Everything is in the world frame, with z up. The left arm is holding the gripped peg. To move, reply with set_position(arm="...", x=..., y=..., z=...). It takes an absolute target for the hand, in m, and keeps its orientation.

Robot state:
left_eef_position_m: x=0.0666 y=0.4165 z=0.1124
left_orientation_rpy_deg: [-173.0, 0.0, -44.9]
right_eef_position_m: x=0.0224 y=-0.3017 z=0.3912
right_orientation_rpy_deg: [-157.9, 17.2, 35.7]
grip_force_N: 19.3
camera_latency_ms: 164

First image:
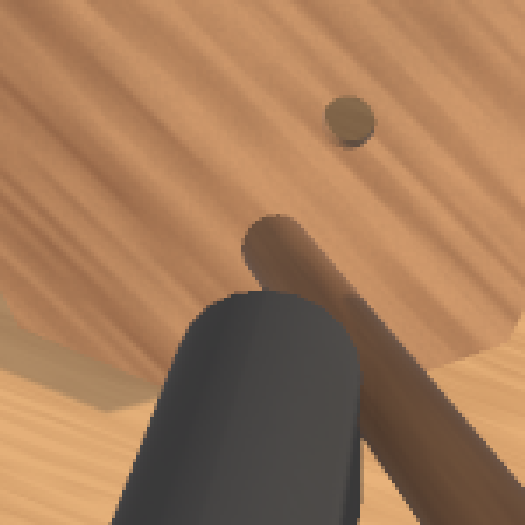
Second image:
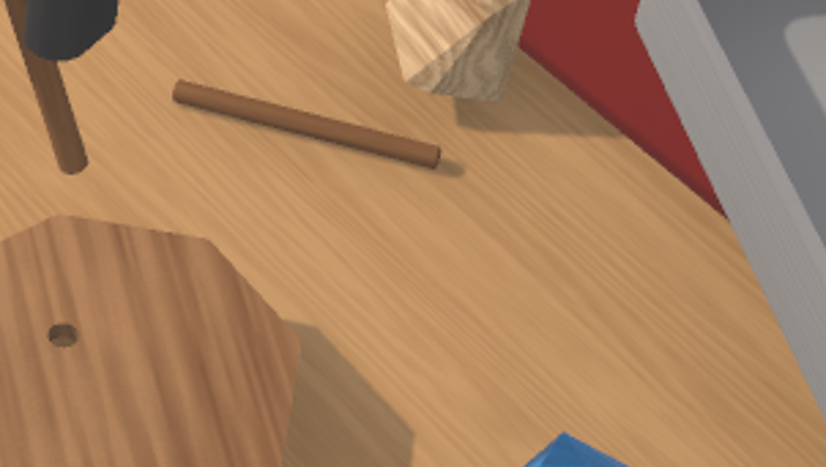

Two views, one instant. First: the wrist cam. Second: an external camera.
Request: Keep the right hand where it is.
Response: set_position(arm="right", x=0.0224, y=-0.3017, z=0.3912)
